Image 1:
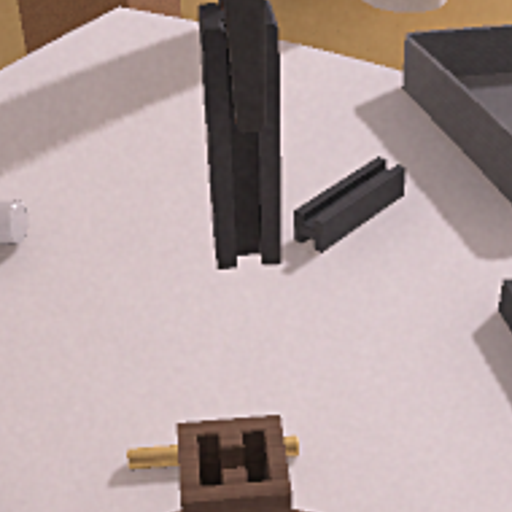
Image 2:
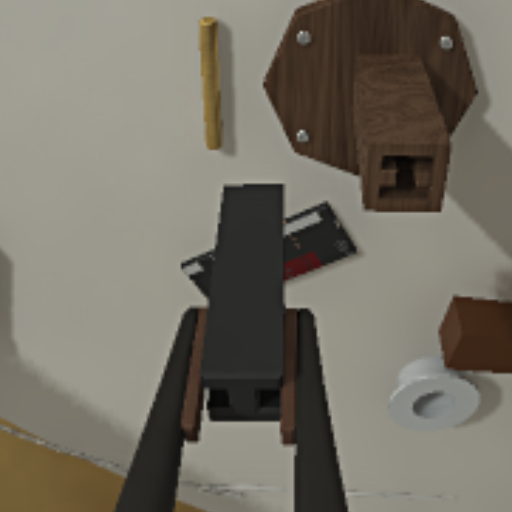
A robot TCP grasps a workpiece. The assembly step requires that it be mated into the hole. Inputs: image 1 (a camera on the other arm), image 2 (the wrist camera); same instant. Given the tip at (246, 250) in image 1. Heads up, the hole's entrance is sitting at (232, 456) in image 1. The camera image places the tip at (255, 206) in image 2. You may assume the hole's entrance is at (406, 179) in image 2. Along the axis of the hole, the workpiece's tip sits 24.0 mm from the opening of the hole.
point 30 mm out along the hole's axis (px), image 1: (224, 349)
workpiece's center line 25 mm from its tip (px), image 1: (242, 155)
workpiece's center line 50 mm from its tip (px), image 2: (245, 368)
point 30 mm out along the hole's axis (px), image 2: (420, 248)
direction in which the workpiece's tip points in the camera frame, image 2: [-0.04, -0.59, 0.81]
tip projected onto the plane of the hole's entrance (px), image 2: (261, 154)
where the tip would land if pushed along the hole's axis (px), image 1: (250, 331)

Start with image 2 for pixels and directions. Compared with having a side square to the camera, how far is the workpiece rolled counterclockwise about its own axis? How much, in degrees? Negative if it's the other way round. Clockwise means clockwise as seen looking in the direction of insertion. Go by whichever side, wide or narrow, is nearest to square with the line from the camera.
5.6

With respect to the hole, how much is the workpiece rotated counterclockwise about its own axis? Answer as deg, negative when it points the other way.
0.7

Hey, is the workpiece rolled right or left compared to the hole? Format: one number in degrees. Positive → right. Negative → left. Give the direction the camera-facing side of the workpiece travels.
-0.7

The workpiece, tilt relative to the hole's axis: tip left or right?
left

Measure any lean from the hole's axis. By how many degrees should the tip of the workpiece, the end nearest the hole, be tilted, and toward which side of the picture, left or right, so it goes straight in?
1.9° to the right

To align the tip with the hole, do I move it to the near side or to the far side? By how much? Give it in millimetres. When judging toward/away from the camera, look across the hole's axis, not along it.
far side, 10.5 mm

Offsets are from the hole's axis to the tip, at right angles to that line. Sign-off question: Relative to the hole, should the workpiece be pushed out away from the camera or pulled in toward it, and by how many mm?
Out away from the camera, 10.5 mm

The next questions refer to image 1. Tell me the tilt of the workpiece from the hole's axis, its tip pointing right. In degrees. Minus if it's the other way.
-0.2
